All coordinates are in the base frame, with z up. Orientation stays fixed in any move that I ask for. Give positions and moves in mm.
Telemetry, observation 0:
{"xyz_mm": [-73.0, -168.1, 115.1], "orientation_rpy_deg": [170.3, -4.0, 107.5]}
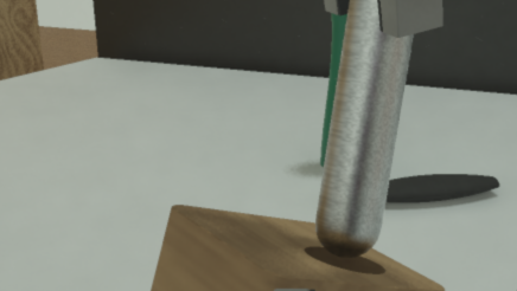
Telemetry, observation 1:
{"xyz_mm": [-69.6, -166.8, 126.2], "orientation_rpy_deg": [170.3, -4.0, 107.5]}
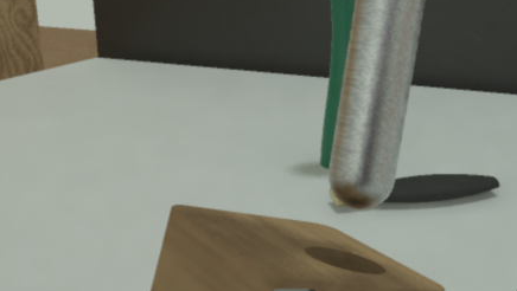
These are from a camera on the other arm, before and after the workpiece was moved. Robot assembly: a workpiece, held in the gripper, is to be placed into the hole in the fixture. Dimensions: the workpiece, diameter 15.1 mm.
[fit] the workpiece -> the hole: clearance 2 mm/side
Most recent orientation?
[170.3, -4.0, 107.5]
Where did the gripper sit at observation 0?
[-73.0, -168.1, 115.1]
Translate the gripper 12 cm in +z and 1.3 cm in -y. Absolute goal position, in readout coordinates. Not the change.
[-69.6, -179.8, 246.2]
